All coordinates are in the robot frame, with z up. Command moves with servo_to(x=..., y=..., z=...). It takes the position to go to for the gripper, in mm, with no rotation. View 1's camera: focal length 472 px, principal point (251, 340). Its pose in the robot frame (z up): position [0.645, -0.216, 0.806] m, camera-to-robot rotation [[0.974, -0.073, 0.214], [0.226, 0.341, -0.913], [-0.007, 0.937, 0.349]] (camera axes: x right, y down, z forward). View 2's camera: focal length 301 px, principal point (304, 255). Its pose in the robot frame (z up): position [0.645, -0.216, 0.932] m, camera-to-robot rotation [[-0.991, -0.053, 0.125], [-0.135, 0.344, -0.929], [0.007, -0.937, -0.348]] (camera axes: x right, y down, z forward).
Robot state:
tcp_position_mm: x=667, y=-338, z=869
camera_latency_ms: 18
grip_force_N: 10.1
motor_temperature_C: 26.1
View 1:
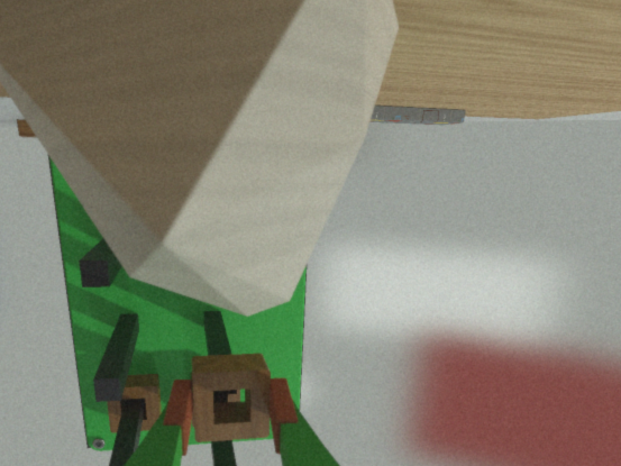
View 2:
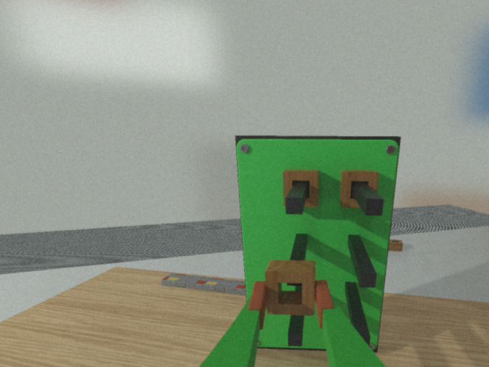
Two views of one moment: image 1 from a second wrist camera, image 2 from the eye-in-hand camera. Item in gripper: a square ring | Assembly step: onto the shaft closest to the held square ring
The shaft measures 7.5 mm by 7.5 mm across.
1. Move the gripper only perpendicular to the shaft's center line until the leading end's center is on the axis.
servo_to(x=666, y=-338, z=869)
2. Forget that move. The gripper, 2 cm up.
servo_to(x=667, y=-338, z=889)
